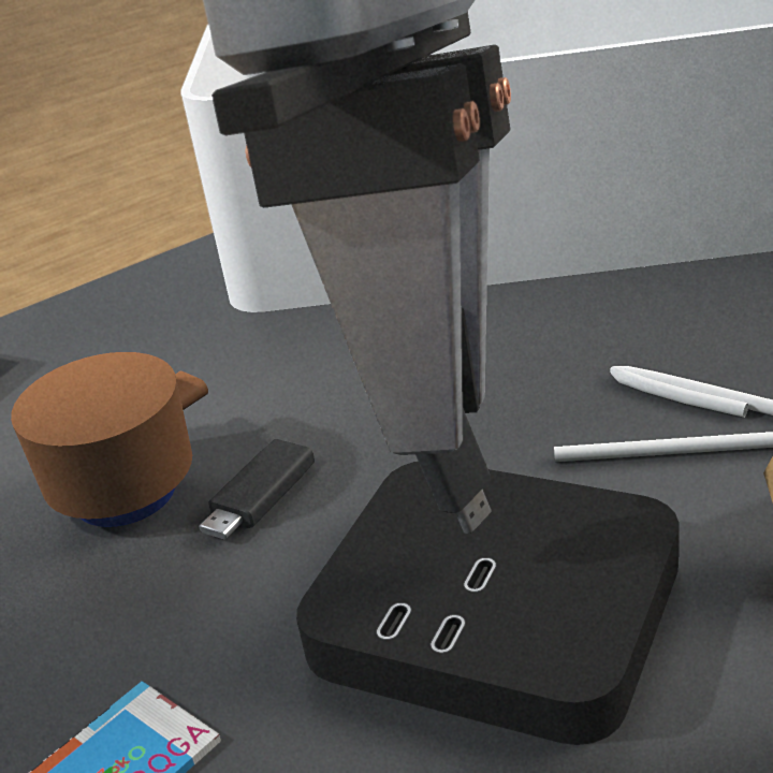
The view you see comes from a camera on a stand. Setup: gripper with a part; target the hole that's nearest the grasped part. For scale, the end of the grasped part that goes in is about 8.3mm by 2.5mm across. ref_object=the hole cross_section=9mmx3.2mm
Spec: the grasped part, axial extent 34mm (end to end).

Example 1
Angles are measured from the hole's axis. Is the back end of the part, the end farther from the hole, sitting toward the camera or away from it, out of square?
Away from it
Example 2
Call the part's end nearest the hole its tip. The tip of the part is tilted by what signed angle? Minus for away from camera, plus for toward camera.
+7.7°
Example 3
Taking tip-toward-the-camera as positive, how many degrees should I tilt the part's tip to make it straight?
-7.7 degrees
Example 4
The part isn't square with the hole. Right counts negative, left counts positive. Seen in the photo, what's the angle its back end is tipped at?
14.1°
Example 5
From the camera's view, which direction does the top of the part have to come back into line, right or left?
Right
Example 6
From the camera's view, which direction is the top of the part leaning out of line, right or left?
Left
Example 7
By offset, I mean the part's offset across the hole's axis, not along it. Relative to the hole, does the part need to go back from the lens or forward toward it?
Forward toward the lens, 4.6 mm.
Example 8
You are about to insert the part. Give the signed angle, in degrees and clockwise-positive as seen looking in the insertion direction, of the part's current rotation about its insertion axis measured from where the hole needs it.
+14.5°
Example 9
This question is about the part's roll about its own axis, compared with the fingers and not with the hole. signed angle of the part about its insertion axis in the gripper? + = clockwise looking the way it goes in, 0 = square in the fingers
+28.2°
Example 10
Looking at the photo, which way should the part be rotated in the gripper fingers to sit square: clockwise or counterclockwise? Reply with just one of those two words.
counterclockwise
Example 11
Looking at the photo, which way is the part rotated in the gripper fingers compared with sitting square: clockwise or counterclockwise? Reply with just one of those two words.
clockwise
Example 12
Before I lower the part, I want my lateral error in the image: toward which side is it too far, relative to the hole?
The right.
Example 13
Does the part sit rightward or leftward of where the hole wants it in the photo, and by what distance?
Rightward, 0.8 mm
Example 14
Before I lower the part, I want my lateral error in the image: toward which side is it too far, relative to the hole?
The right.
